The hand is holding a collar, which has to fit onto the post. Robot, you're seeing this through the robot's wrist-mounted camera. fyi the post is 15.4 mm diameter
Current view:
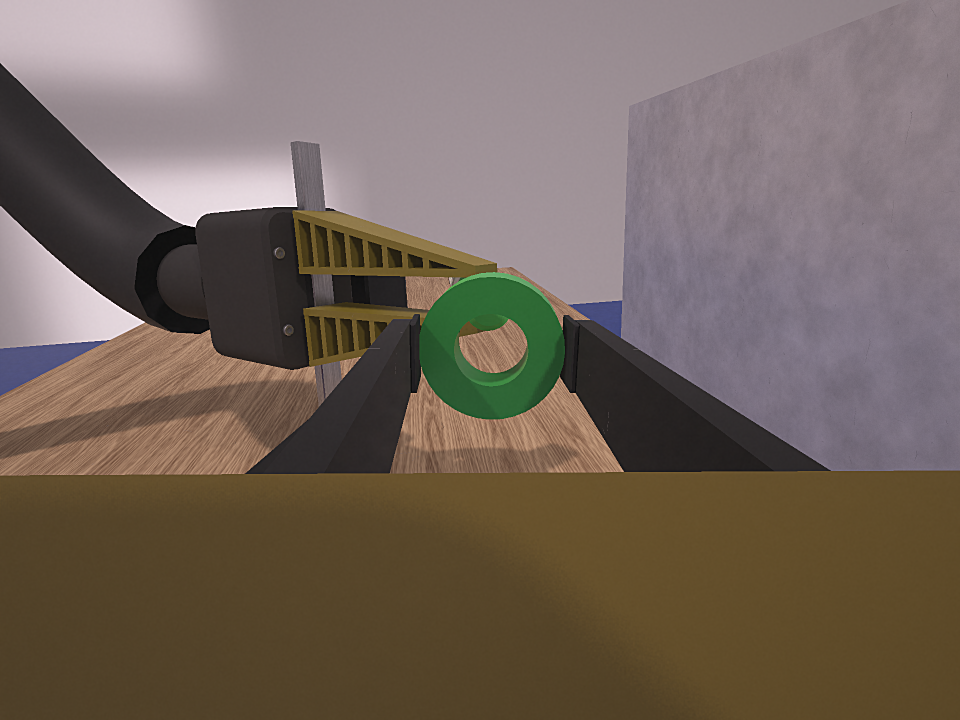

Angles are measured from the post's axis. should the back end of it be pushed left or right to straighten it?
right
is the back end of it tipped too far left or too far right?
left
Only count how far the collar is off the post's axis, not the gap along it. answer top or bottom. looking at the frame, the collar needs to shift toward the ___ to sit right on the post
top
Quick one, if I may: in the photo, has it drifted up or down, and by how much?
Down, 7.4 mm
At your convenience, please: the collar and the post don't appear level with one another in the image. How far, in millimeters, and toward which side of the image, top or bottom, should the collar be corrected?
Toward the top, 7.4 mm
